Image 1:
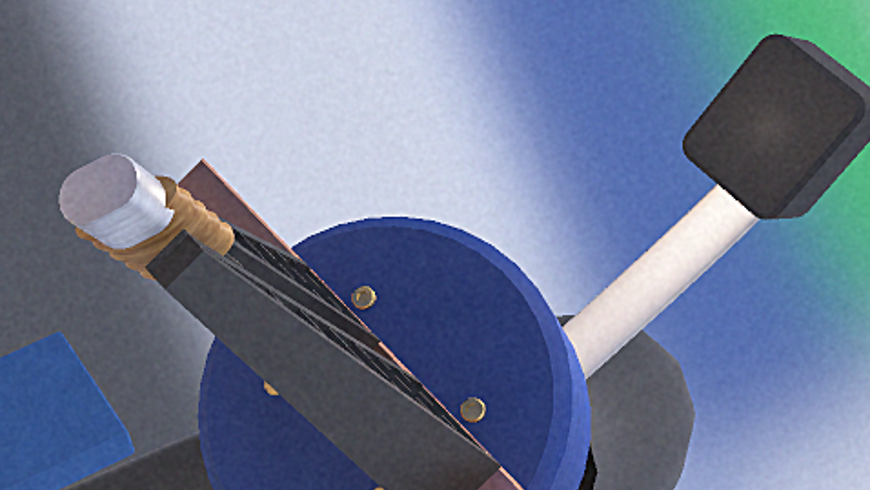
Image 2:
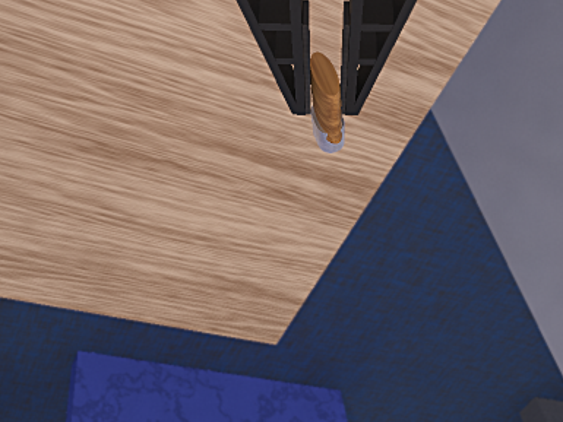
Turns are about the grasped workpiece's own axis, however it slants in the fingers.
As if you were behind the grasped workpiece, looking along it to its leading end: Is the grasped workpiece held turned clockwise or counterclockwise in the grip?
counterclockwise
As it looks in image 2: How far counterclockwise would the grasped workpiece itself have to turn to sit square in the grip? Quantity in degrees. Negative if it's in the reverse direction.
-21
